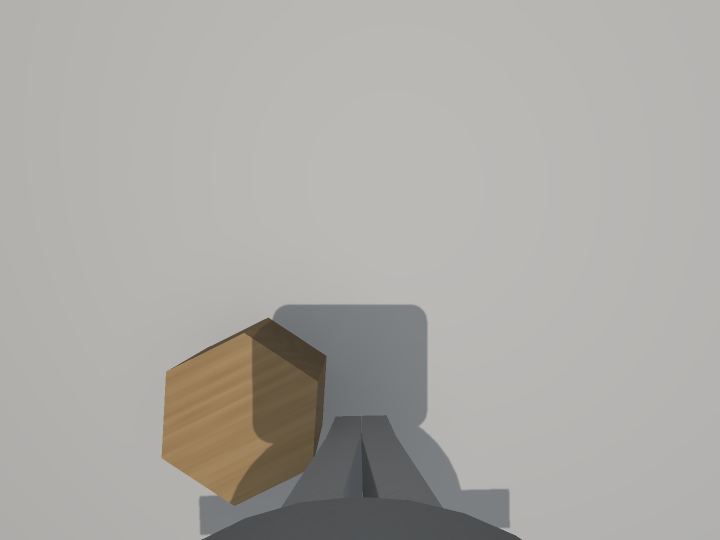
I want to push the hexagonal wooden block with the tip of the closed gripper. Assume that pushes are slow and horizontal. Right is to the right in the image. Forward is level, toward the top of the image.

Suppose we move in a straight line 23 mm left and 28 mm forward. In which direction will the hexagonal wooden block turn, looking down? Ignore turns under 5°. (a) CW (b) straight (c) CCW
c
